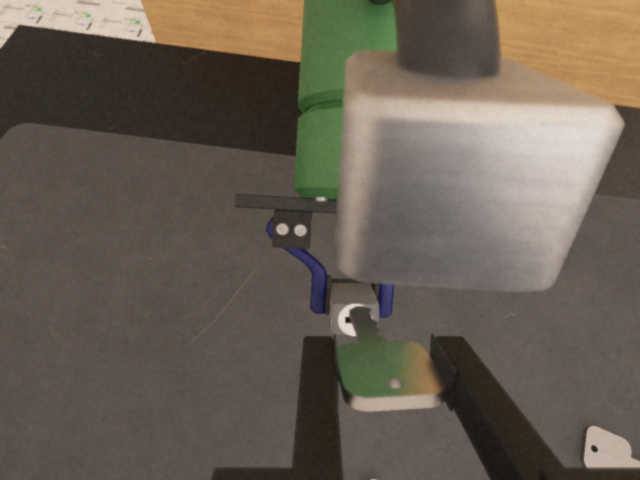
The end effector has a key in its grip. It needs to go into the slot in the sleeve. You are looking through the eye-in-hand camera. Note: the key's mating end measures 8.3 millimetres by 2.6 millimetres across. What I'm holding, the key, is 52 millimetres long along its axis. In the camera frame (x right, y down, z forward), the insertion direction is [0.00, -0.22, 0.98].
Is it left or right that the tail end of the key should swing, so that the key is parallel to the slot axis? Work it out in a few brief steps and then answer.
Tip at (359, 309)
50 mm back along its center line: (398, 397)
If it were straight, that would be at (379, 390)
The difference has a component of 17.0 px right
At about 4.2 px/mm, that's 17.0 / 4.2 = 4.0 mm
Its tail end leans asin(4.0 / 50) = 5° that way, so its tip points left
Answer: left

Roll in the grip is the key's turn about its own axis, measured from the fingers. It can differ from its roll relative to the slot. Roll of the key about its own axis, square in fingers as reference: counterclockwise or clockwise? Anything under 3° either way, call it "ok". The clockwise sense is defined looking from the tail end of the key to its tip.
ok

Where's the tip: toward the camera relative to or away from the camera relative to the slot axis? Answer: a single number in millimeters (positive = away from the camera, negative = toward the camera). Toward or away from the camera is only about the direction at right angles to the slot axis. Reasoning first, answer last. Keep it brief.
Tip at (359, 309), slot at (355, 320)
Gap along the axis ≈ 18.6 mm
Pushed straight in, it lands at (354, 291)
Its miss has a component of 27.8 px toward the camera
Scale that way ≈ 2.29 px/mm
Offset = 27.8 / 2.29 = 12.1 mm
Answer: -12.1

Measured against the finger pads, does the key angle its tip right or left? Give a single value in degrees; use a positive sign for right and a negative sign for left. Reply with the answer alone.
-5
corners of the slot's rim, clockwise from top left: (344, 316), (366, 316), (365, 323), (344, 323)
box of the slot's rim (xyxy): [344, 316, 366, 323]
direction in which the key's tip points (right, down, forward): [-0.09, -0.25, 0.96]
